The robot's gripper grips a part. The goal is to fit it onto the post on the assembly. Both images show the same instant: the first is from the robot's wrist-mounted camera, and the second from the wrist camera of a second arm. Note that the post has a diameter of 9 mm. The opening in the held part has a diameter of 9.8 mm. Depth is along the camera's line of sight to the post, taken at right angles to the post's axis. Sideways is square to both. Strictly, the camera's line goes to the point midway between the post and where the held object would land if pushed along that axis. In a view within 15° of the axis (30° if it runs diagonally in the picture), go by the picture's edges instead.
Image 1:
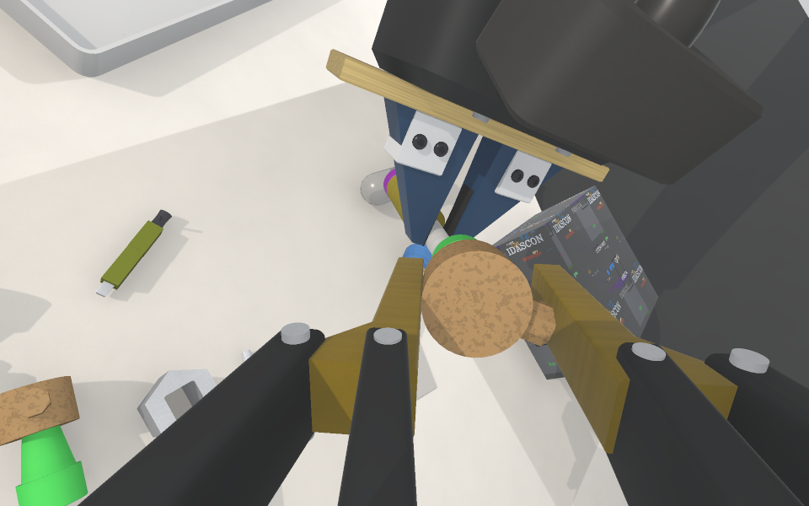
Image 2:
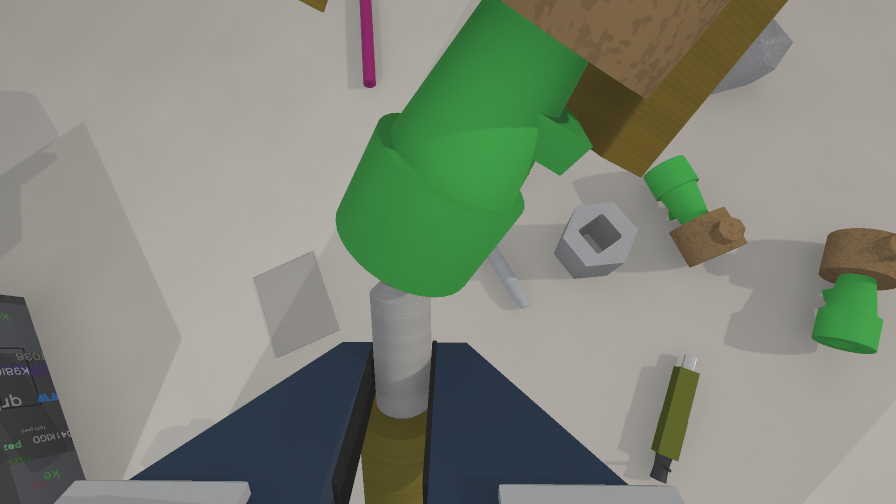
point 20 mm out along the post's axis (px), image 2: (394, 139)
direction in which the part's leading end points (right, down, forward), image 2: [-0.49, 0.69, 0.53]

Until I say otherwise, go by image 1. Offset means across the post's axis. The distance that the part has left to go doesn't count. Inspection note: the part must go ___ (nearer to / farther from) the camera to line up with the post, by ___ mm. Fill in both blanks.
Farther from, 3.5 mm

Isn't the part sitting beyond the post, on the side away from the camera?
No
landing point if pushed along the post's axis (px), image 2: (407, 290)
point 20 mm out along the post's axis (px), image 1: (474, 297)
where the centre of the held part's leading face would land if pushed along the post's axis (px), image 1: (451, 250)

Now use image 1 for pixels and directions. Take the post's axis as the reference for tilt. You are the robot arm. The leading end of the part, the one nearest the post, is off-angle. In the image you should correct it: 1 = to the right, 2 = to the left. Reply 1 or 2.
2

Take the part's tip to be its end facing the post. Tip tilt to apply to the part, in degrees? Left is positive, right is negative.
+3°
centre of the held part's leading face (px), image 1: (459, 263)
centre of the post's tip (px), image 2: (400, 280)
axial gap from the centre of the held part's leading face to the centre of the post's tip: 7.1 mm
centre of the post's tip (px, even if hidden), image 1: (450, 260)
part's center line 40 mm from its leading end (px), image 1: (472, 296)

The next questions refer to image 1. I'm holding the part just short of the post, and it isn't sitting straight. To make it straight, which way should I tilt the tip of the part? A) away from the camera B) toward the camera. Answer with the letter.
B
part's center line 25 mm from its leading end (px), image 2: (514, 66)
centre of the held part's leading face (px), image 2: (406, 241)
